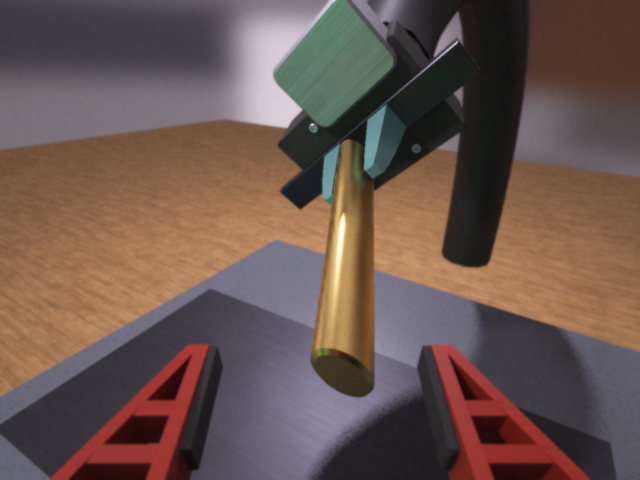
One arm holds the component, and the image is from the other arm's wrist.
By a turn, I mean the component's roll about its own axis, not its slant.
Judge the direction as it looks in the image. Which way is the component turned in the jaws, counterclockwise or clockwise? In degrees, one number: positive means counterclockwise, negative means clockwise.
-17
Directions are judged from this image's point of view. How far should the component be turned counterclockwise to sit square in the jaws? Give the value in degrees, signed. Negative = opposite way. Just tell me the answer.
17
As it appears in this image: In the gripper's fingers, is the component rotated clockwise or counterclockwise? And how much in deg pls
17° clockwise
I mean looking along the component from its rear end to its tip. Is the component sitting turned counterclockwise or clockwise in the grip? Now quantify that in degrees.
17° counterclockwise
